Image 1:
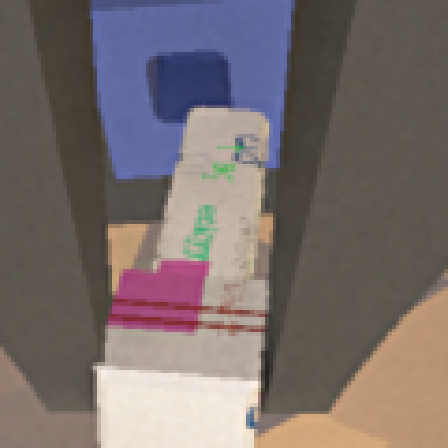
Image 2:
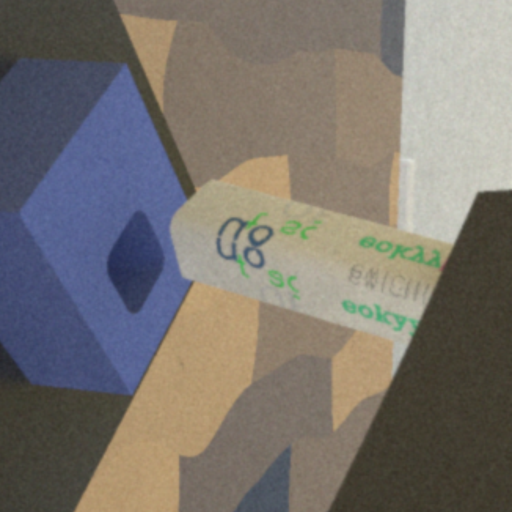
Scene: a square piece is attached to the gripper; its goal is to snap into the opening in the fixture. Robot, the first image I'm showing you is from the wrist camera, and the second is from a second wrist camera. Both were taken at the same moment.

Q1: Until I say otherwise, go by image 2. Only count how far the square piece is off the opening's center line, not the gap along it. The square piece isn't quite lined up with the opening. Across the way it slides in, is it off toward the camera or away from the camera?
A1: toward
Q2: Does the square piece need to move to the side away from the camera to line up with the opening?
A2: Yes
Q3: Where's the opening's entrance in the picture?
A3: (137, 262)
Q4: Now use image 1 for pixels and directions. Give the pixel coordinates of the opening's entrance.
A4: (190, 88)
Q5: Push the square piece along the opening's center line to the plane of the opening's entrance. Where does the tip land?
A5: (227, 100)
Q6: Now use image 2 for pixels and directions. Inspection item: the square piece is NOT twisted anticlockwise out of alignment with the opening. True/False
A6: True
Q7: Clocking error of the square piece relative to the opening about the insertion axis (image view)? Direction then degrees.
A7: CW 8 deg
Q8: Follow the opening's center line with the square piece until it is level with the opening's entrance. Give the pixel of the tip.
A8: (131, 223)
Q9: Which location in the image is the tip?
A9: (200, 229)
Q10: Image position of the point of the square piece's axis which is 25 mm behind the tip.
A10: (382, 280)
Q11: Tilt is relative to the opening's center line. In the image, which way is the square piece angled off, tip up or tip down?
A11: Tip up
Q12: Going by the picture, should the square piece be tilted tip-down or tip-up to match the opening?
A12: tip-down
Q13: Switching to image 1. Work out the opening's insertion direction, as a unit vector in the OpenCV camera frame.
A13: [0.01, -0.81, 0.58]
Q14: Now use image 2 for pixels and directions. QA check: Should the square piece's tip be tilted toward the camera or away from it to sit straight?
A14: The tip should be tilted 5° toward the camera.
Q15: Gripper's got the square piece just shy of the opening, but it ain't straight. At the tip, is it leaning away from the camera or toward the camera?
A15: Away
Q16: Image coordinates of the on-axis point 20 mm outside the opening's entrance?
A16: (285, 275)
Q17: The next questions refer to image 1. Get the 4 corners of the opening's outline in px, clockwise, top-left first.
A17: (142, 55), (227, 48), (235, 119), (155, 125)
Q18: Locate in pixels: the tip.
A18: (226, 146)
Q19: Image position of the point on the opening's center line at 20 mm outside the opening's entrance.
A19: (184, 192)
